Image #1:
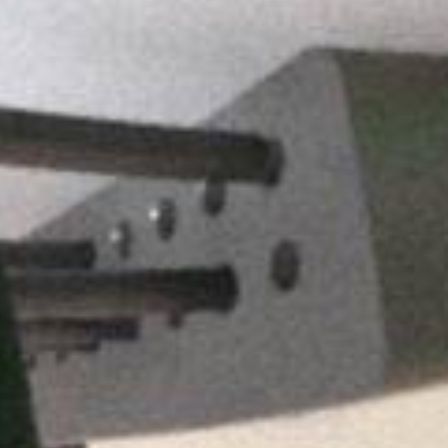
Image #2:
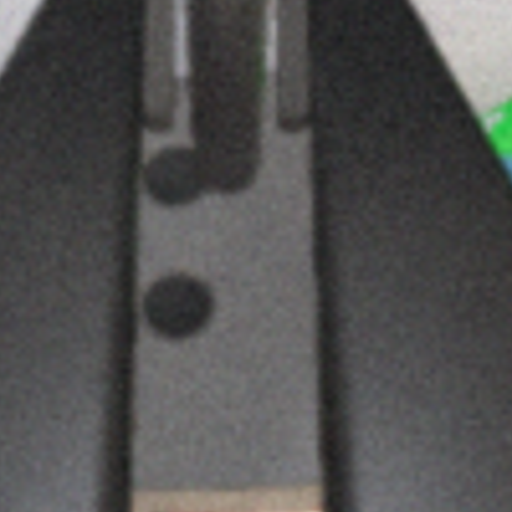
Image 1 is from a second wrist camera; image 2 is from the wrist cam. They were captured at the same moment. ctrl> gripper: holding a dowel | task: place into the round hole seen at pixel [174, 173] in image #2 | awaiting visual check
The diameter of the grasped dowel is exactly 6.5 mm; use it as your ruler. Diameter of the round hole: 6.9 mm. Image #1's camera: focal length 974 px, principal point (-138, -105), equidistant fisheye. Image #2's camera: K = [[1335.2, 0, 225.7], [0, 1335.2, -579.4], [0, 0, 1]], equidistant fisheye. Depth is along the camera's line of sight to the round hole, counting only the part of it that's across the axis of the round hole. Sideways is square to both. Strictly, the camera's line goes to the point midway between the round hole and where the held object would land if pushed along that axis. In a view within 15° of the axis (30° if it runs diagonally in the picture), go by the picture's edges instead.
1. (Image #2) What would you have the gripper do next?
Tilt the dowel's tail end 7.3° left and 3.6° farther from the camera, pivoting on its tip. Shift the dowel 5 mm left and 4 mm farther from the camera. Then push it straight in.
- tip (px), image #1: (253, 158)
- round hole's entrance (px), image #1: (267, 161)
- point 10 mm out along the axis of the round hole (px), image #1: (205, 161)
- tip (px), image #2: (226, 164)
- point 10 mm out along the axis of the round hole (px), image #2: (156, 141)
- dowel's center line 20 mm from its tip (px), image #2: (226, 90)
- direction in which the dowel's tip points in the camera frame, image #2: [0.00, 0.77, 0.63]
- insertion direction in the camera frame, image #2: [0.14, 0.77, 0.63]
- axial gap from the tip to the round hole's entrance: 7 mm
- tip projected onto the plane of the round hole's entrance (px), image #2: (235, 184)
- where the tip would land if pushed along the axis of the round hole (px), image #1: (295, 158)

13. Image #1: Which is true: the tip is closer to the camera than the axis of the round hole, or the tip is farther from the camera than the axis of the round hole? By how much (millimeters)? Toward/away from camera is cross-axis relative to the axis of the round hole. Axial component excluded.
6 mm closer

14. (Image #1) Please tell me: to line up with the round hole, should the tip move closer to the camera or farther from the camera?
farther
